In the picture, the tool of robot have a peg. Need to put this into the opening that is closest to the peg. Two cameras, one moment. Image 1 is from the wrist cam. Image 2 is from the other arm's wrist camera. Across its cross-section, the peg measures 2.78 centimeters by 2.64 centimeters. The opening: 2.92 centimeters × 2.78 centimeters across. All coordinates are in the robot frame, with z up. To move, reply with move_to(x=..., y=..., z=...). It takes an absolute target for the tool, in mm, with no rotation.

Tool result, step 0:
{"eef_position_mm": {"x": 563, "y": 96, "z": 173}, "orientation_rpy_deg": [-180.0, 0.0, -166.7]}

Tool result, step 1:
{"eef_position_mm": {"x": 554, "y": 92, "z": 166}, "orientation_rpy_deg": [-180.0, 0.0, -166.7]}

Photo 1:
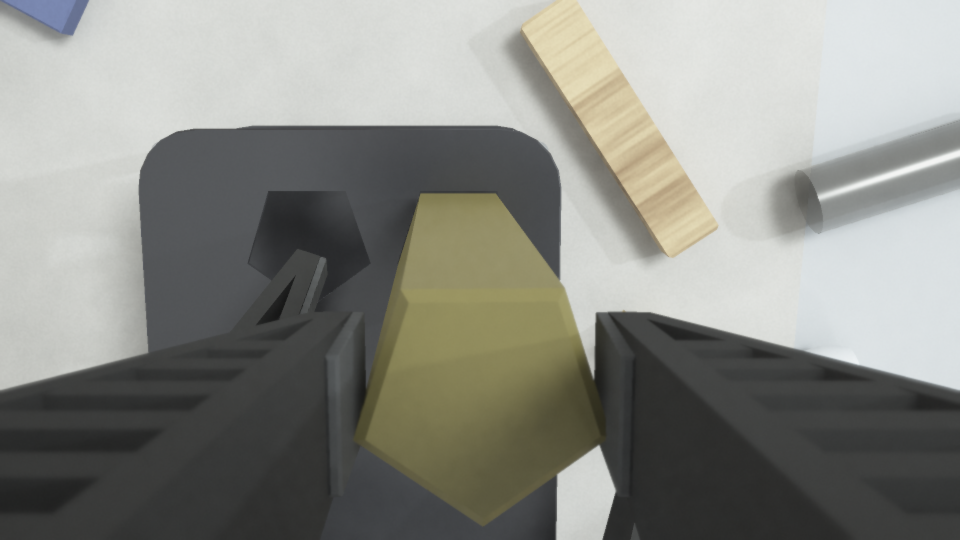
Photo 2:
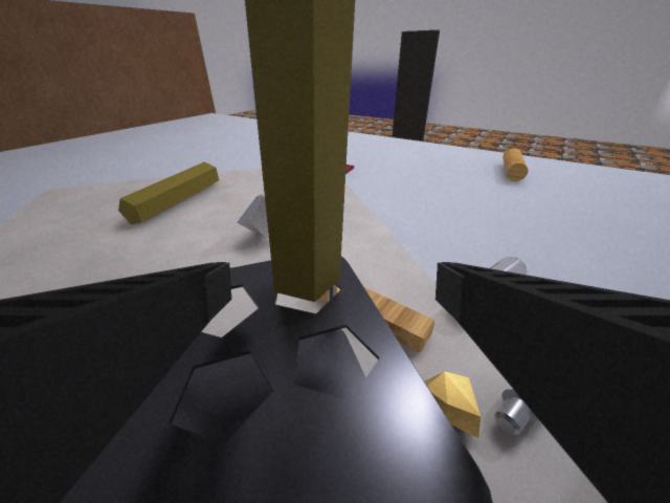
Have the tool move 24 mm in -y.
move_to(x=554, y=68, z=166)

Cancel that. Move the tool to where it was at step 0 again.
move_to(x=563, y=96, z=173)
